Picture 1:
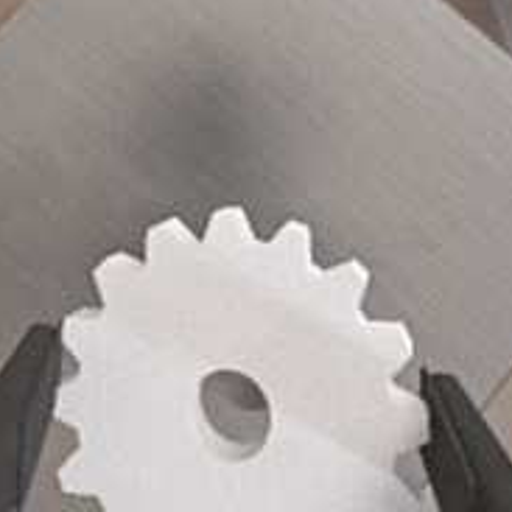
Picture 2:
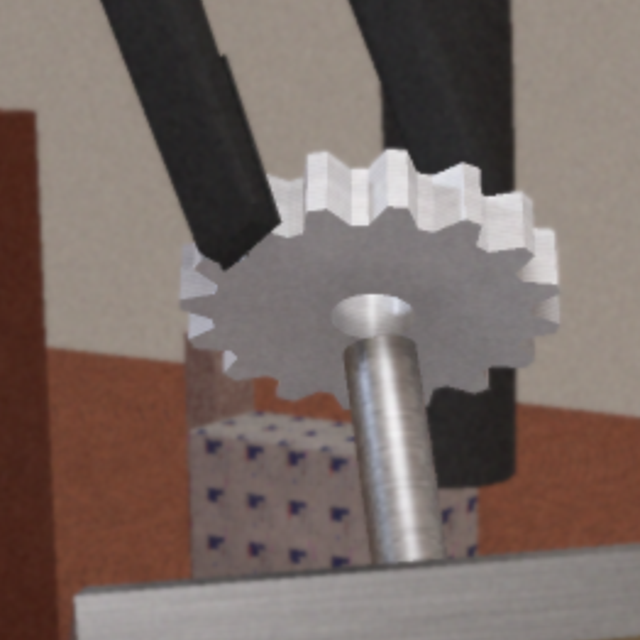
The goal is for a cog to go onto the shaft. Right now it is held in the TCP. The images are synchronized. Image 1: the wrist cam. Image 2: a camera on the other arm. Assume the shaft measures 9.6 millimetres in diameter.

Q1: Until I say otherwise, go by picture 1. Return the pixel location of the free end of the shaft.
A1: (251, 374)
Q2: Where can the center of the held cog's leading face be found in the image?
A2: (238, 399)
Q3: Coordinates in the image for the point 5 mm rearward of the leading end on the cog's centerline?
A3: (233, 408)
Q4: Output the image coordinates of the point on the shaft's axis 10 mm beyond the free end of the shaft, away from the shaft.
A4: (254, 393)
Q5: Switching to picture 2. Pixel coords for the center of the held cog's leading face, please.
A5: (372, 316)
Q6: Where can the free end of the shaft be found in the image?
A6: (379, 350)
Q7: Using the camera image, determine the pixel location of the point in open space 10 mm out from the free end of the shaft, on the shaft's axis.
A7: (369, 281)
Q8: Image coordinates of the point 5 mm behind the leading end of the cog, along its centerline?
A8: (372, 285)
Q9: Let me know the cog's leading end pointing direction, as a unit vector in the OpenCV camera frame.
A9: [0.06, 0.87, -0.49]
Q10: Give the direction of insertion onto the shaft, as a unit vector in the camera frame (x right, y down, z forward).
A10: [0.17, 0.92, -0.35]
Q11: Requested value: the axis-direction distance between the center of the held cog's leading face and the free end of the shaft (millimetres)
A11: 6.1 mm
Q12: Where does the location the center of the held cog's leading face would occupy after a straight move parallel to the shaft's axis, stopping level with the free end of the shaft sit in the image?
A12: (378, 359)
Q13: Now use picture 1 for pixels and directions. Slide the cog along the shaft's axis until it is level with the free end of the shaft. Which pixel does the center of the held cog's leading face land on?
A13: (237, 387)
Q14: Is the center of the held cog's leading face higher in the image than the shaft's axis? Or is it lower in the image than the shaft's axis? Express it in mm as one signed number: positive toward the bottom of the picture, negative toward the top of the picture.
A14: 1.7
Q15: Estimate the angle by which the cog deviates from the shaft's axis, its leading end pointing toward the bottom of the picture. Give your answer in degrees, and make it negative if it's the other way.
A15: 1
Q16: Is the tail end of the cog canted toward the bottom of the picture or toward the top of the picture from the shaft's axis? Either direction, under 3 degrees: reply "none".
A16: none
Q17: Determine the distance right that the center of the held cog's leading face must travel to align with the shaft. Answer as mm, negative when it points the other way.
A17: 2.1
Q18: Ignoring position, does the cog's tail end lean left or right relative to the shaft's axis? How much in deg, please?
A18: left, 10 degrees
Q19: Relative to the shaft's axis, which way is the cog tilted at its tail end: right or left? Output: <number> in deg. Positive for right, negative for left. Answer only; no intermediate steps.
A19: -10
